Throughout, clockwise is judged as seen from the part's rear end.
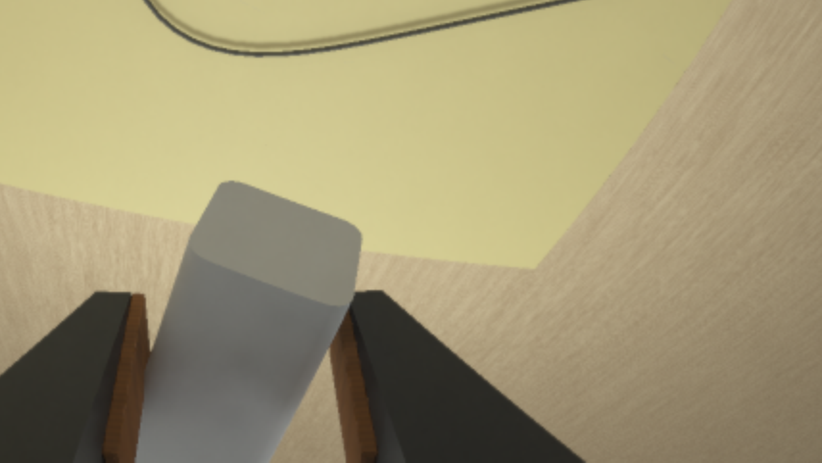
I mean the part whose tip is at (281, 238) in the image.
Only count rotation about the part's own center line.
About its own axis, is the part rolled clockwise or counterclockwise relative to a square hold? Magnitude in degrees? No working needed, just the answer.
13° counterclockwise
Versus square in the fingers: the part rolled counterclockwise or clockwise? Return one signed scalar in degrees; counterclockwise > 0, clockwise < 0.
13
